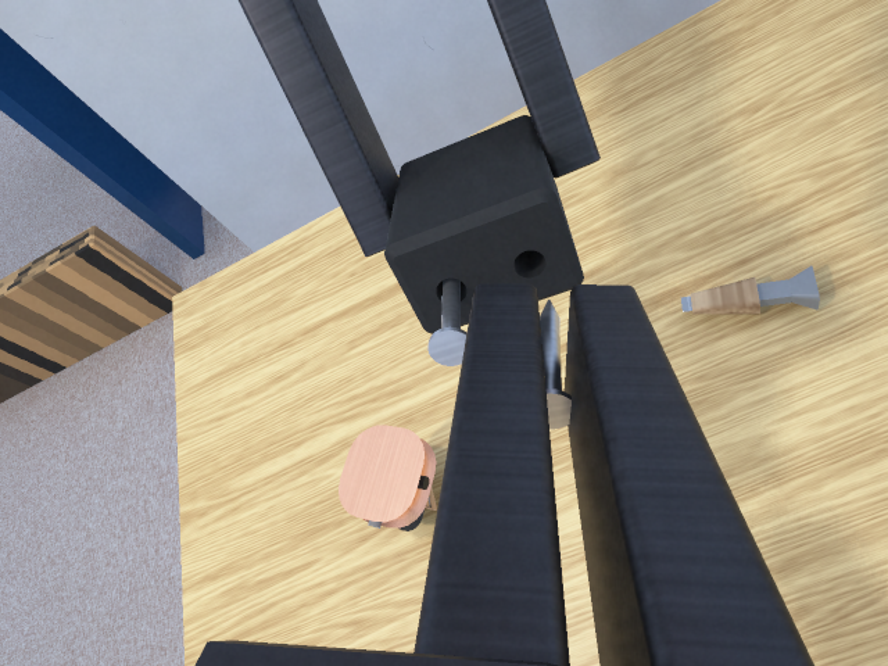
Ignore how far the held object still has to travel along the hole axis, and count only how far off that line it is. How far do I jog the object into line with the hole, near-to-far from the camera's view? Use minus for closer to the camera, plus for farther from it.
-4 mm
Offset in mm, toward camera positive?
-4 mm
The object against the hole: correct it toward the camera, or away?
toward the camera
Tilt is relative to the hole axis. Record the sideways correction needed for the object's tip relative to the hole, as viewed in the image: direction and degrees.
Left, 6°
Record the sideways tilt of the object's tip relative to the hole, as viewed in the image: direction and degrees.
Right, 6°
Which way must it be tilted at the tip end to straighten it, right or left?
left
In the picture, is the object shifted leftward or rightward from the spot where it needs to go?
It's shifted rightward.
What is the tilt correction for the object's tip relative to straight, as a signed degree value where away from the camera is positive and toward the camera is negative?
+3°
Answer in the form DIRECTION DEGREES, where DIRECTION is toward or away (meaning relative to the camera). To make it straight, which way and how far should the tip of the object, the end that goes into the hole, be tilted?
away 3
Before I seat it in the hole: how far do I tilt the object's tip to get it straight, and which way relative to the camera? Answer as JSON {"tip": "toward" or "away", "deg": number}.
{"tip": "away", "deg": 3}
